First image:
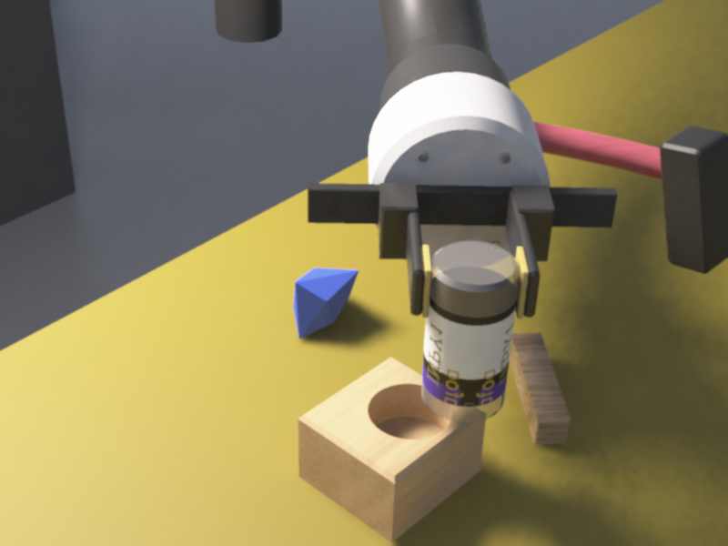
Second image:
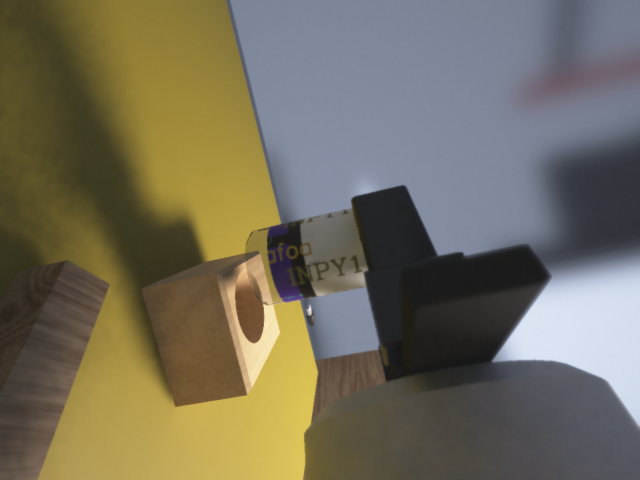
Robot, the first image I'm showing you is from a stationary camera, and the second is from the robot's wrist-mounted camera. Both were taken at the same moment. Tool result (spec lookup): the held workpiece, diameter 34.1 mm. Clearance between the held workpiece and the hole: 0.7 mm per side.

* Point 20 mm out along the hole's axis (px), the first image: (412, 373)
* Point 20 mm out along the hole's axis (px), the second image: (290, 297)
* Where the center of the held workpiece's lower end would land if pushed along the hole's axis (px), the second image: (233, 273)
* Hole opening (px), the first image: (409, 410)
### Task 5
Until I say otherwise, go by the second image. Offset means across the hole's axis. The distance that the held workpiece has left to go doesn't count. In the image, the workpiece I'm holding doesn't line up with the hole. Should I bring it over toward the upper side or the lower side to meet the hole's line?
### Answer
lower
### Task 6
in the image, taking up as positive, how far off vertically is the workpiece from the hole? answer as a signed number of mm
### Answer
+16.3 mm
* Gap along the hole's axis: 11.9 mm
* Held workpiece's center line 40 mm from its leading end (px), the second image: (346, 249)
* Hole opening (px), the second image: (251, 305)
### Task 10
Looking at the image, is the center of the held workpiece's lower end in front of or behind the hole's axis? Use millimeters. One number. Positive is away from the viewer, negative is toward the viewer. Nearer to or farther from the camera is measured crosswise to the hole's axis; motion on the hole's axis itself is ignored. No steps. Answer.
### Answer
-14.1
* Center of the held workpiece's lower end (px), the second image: (258, 268)
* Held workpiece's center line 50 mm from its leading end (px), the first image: (471, 299)
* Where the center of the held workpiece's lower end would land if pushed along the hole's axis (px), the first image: (460, 420)
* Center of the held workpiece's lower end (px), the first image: (462, 398)
